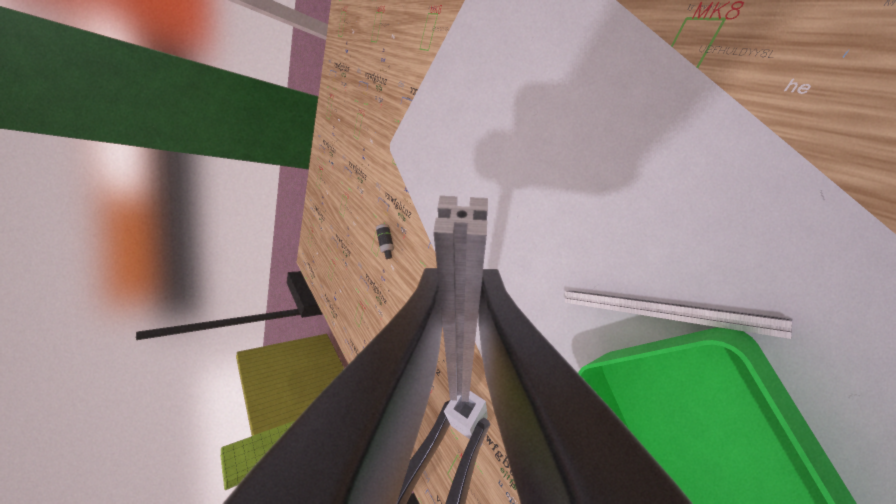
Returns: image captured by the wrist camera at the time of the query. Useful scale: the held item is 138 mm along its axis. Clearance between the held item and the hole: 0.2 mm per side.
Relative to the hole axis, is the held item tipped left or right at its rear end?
Right
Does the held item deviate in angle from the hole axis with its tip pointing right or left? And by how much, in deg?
Left, 4°
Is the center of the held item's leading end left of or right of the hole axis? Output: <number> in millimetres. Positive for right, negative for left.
0
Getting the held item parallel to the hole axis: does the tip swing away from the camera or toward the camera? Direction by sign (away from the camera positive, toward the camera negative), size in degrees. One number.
-6
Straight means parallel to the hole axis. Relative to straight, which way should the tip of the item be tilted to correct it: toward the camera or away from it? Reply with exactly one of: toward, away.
toward
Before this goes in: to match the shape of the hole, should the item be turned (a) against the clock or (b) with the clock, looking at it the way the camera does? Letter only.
b
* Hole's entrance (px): (464, 406)
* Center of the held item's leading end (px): (460, 391)
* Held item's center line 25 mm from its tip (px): (460, 378)
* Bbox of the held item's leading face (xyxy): [450, 380, 469, 402]
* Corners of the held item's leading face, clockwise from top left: (451, 380), (469, 382), (468, 402), (450, 400)
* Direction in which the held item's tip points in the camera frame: [0.03, 0.61, 0.80]
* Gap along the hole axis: 29 mm
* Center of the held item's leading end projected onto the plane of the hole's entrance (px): (464, 406)
